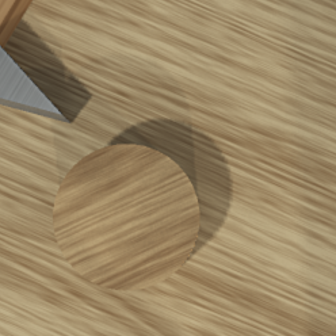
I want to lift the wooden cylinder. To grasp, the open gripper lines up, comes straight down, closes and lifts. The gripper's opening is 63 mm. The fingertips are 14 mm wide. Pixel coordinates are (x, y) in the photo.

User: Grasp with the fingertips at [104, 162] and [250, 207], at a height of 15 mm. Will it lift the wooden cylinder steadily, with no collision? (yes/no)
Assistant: no
